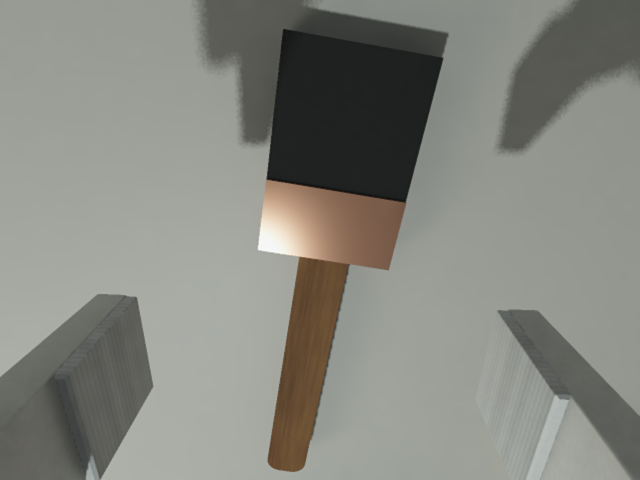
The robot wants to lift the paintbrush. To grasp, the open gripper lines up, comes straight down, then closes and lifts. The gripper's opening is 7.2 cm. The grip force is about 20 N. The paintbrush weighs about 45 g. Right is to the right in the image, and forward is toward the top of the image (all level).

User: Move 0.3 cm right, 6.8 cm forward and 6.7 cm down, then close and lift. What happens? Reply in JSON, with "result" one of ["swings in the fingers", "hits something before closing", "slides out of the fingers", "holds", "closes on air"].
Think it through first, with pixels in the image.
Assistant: Open fingertips: [213, 20] and [452, 27]
Their height above the table: 0.6 cm
Way in: clear.
The fingers overlap it by 0.6 cm from their tips.
Width at the pads: 4.8 cm
Once gripped, the pads press on it head-on.
Weight: about 45 g
Center of mass: [323, 256], 7.1 cm horizontally from the middle of where it's gripped
The pads can hold that.
Answer: {"result": "holds"}
